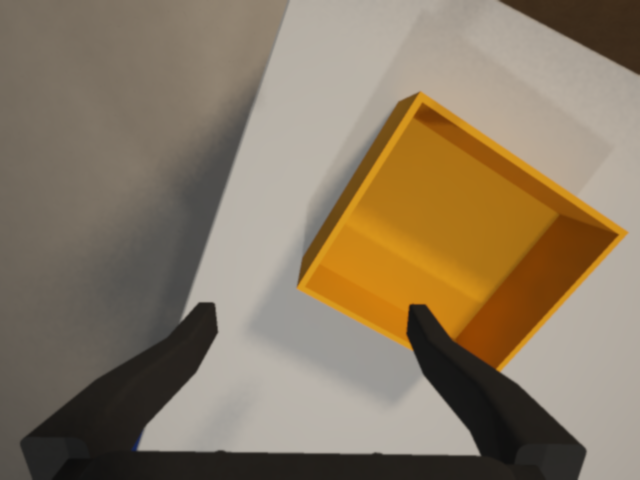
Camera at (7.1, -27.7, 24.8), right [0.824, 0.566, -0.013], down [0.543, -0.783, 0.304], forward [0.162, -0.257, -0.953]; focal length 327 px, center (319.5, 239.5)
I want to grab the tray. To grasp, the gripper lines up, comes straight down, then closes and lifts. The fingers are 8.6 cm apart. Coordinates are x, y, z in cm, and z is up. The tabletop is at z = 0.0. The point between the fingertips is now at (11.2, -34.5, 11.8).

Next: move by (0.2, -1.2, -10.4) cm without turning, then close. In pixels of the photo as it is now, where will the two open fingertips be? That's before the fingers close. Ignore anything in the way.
(254, 258) and (366, 259)

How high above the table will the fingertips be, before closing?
1.4 cm

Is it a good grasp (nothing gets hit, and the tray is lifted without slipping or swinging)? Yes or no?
Yes

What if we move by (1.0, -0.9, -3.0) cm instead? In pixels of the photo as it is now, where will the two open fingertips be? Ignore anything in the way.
(241, 310) and (397, 311)

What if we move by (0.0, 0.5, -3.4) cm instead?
(240, 279) and (398, 280)

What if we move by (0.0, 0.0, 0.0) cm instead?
(216, 318) and (406, 320)

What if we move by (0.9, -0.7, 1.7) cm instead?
(214, 363) and (423, 365)
